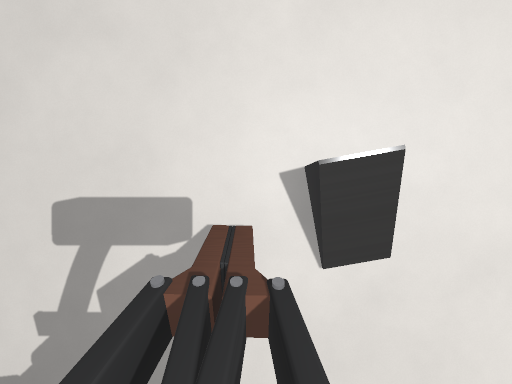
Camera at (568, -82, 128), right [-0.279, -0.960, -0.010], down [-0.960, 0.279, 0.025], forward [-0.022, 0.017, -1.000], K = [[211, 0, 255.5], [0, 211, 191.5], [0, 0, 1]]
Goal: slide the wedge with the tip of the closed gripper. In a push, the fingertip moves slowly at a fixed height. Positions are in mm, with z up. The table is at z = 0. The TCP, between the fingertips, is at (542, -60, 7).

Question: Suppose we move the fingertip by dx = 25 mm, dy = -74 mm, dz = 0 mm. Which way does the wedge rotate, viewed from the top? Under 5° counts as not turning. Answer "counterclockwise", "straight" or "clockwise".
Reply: clockwise
